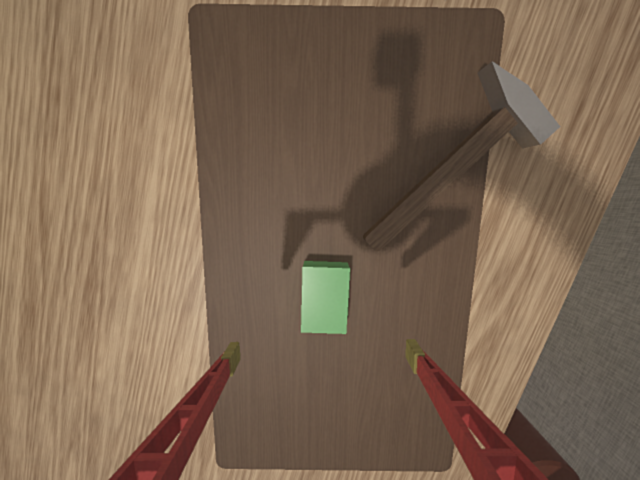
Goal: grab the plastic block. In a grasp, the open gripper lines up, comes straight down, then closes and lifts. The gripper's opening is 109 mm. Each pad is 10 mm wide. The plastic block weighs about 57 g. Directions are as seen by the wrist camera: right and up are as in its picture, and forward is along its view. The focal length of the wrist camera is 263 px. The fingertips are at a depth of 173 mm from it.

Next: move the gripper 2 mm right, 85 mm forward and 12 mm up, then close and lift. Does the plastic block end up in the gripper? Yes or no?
Yes
